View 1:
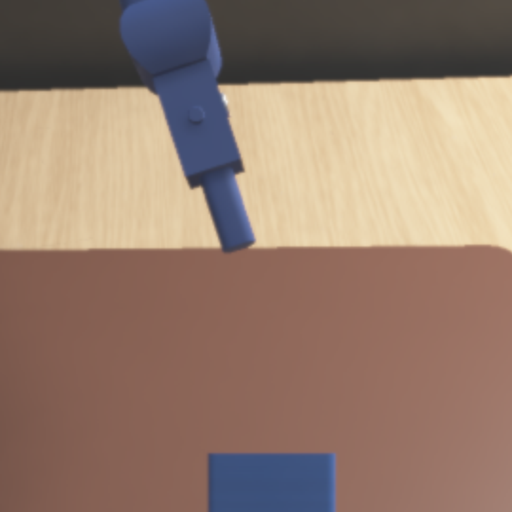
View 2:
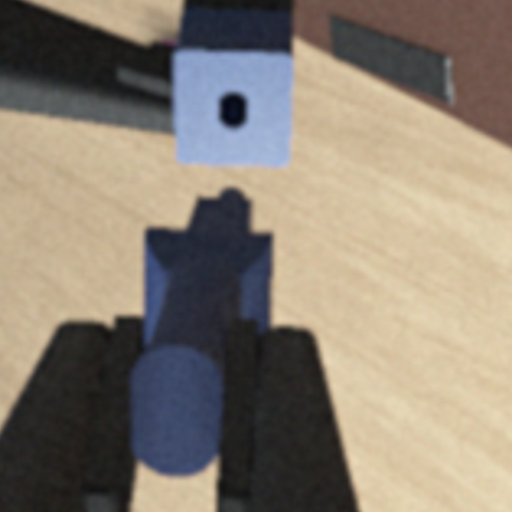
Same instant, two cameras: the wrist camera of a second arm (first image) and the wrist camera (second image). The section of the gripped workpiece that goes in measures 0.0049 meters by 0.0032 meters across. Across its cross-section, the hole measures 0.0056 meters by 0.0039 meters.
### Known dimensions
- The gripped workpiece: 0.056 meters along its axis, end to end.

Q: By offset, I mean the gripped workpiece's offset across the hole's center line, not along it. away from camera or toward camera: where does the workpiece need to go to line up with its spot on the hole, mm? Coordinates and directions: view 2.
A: away from camera, 4.9 mm
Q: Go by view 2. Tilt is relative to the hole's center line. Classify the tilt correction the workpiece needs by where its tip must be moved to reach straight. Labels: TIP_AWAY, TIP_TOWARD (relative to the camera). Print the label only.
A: TIP_TOWARD
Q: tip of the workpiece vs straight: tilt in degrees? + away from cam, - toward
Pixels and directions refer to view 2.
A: +18°
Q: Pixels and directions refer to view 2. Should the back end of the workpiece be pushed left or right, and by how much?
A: Right, 3°
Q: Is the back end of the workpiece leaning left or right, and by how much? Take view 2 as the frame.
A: Left, 3°
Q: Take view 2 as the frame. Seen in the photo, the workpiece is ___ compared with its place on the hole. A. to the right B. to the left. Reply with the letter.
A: A
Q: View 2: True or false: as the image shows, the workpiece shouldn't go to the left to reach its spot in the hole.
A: False
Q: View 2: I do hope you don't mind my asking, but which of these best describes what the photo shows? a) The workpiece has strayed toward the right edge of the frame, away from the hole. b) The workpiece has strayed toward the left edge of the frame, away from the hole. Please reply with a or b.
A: a
